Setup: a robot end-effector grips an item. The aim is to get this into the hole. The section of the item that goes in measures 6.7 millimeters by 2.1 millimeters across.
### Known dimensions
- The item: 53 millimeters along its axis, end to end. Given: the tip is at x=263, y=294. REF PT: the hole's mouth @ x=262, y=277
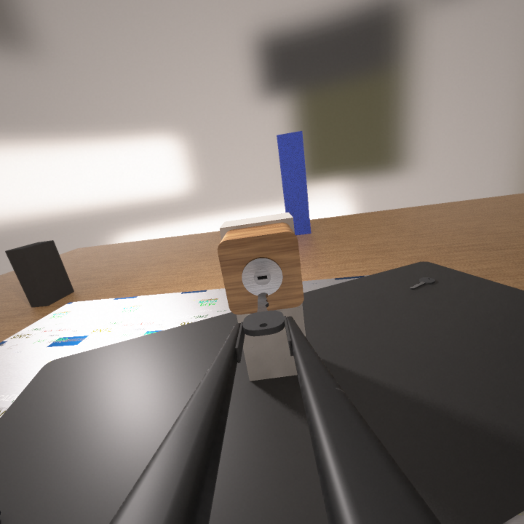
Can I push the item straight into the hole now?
No. Swing the item's rear end 6 degrees further from the camera, pivoting on its tip. Move the item 4.7 mm nearer to the camera. Then push it straight in.
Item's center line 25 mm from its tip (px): x=263, y=308
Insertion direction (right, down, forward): [-0.02, -0.30, 0.95]
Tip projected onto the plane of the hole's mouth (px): x=262, y=283
